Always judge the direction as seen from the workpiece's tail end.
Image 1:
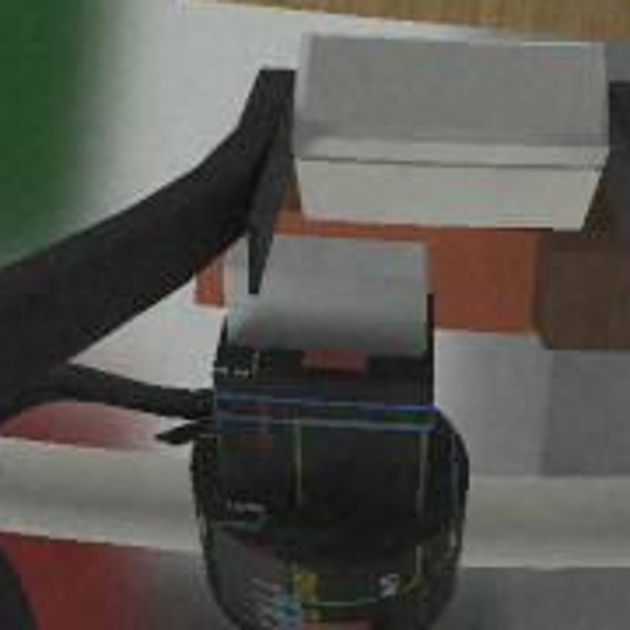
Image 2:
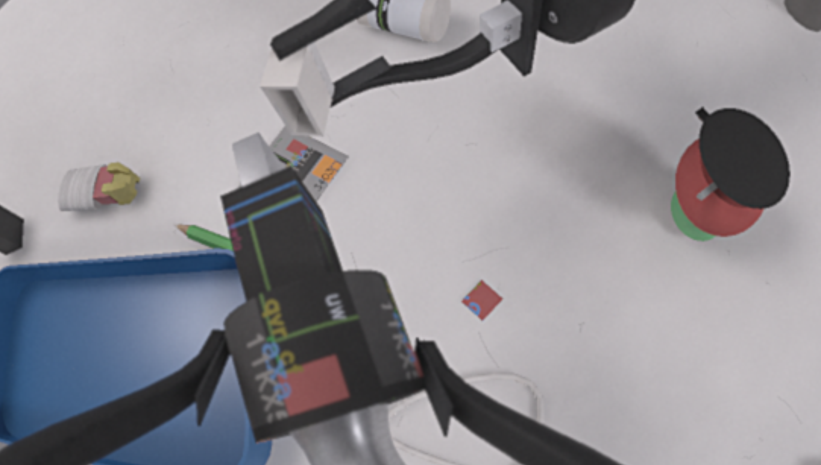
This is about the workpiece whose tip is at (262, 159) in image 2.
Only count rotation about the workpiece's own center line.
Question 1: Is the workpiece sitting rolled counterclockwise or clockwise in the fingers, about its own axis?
Counterclockwise
